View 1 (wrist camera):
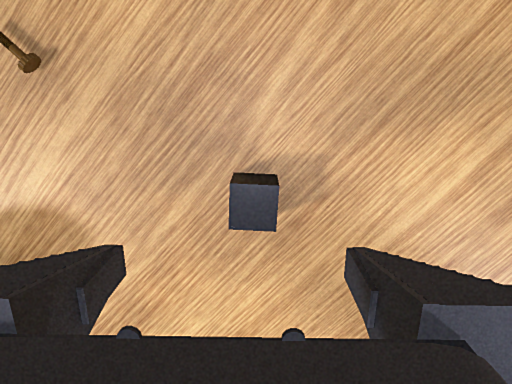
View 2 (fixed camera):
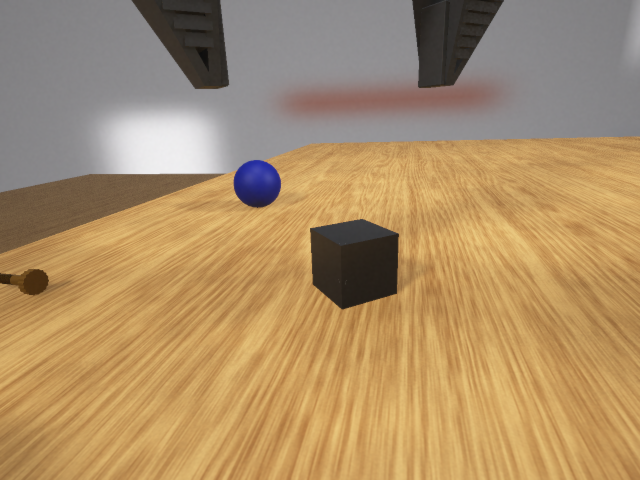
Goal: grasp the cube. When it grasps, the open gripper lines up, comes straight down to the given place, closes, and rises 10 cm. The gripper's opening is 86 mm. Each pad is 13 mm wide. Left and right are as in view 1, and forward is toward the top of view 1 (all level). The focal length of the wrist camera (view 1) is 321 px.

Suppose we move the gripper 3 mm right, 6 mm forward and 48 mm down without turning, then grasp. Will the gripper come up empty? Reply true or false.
true

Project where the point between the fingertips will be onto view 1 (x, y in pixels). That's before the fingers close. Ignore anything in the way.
(247, 205)
